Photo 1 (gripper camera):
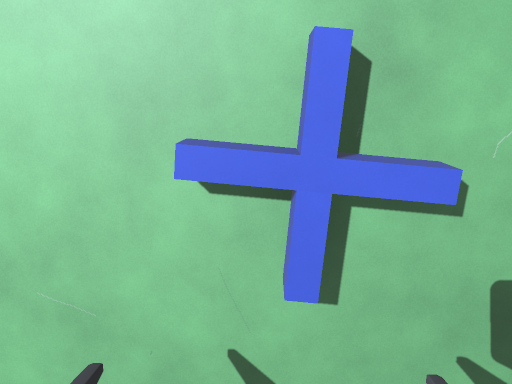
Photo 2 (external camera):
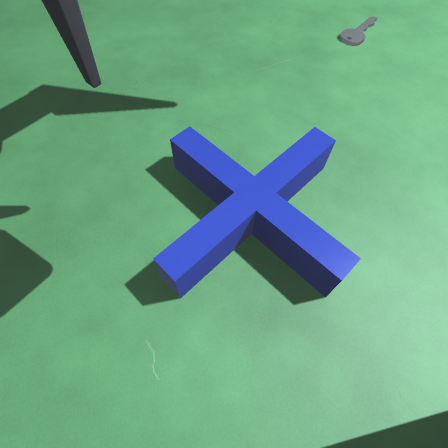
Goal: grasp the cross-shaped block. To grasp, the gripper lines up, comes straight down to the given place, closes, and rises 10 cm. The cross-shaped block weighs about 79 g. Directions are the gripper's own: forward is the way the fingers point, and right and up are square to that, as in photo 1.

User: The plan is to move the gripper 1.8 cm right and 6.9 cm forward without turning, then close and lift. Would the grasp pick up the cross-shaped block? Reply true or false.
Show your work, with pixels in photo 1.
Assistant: Open fingertips: [192, 281] and [412, 288]
Their height above the table: 1.0 cm
Way in: clear.
The fingers overlap it by 1.5 cm from their tips.
Width at the pads: 1.5 cm
Once gripped, the pads press on it head-on.
Weight: about 79 g
Center of mass: [313, 169], 5.9 cm horizontally from the middle of where it's gripped
The pads can hold that.
Answer: true

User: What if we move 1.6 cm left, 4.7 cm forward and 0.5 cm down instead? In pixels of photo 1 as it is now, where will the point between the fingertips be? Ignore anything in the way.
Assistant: [228, 314]
